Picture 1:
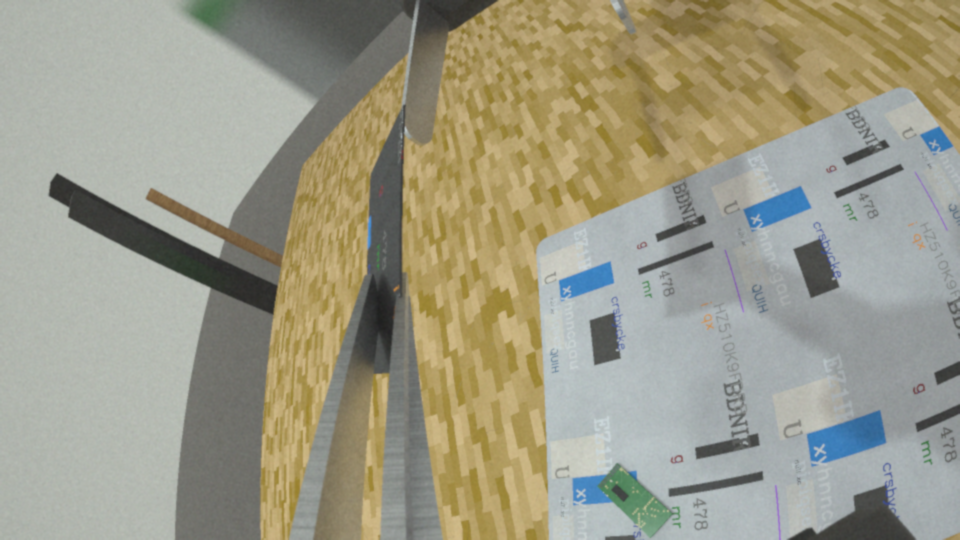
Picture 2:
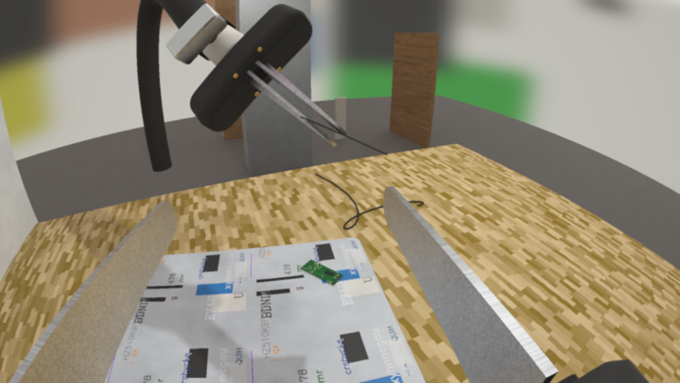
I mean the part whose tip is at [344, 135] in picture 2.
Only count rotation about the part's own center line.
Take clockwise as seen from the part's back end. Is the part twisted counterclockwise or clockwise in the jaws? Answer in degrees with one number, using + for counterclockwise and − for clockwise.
-19
